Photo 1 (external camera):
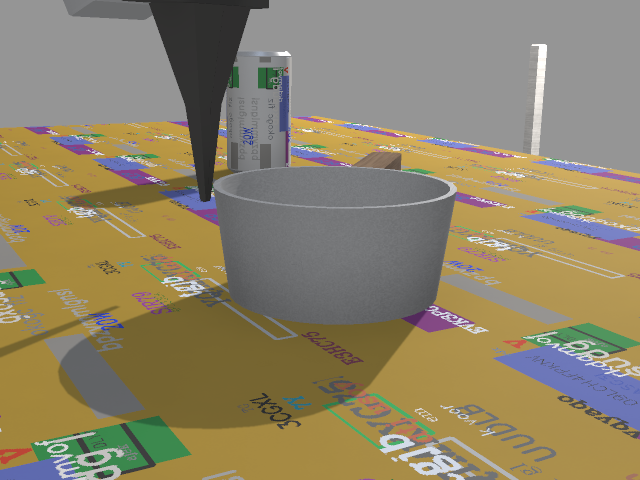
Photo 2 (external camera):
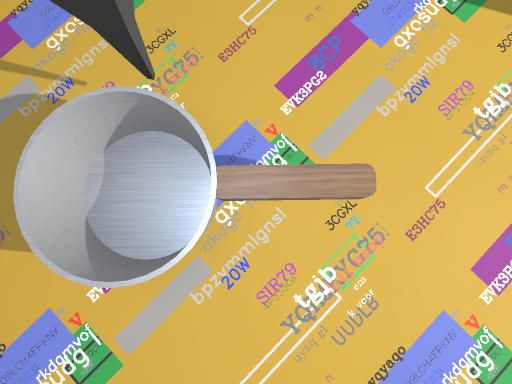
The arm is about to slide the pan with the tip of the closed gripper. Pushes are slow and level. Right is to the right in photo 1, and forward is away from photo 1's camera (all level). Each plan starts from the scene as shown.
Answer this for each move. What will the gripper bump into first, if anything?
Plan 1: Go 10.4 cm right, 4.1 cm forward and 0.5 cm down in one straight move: The pan
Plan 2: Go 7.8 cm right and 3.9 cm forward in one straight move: The pan
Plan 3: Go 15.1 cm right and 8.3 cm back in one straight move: The pan
